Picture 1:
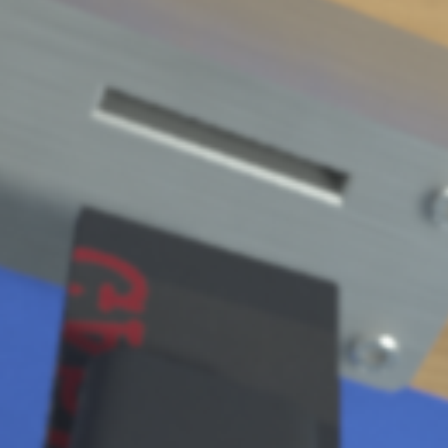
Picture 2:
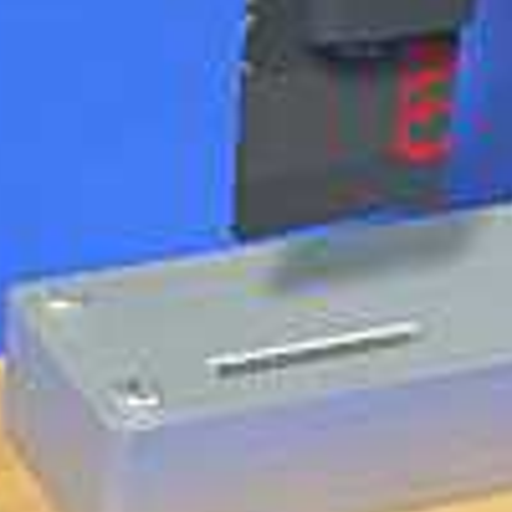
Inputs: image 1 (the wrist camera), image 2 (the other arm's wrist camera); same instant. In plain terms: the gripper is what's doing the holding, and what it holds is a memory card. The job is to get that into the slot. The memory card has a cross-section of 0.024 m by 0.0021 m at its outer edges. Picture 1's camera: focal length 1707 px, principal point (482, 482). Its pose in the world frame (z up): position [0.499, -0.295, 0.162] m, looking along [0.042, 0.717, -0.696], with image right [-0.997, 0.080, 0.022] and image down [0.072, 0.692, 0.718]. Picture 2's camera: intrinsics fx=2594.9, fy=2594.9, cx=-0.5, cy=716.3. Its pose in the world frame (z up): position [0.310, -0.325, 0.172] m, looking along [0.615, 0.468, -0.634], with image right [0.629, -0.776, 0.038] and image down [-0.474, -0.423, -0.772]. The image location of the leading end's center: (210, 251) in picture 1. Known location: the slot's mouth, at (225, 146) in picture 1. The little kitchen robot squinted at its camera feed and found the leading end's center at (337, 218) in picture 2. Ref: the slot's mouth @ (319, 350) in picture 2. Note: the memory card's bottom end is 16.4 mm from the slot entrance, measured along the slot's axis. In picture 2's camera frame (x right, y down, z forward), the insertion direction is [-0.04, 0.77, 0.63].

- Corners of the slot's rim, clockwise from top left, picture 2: (212, 361), (412, 326), (424, 339), (223, 375)
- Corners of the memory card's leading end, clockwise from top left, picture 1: (82, 203), (338, 281), (330, 297), (75, 220)
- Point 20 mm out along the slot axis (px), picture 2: (341, 187)
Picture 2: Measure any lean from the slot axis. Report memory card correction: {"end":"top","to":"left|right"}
{"end":"top","to":"right"}
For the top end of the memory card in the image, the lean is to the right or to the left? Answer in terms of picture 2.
left
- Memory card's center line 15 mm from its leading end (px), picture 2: (348, 89)
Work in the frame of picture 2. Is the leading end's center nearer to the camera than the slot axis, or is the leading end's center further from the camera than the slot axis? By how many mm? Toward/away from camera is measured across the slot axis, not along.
0.0 mm
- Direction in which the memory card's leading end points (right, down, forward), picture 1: [-0.07, -0.73, 0.68]
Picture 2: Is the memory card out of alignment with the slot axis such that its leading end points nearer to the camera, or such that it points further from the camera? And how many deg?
Further, 2 deg
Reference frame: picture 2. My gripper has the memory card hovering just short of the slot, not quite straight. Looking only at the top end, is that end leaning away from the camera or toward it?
Toward the camera.
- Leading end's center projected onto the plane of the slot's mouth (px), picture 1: (225, 146)
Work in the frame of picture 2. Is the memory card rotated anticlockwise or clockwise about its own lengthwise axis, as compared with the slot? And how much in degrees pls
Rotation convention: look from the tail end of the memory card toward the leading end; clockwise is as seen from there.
0 deg
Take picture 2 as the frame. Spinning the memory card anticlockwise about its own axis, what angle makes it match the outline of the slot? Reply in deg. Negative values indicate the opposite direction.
0
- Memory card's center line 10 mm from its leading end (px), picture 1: (205, 325)
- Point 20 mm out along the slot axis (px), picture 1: (206, 277)
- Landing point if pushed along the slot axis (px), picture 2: (319, 350)
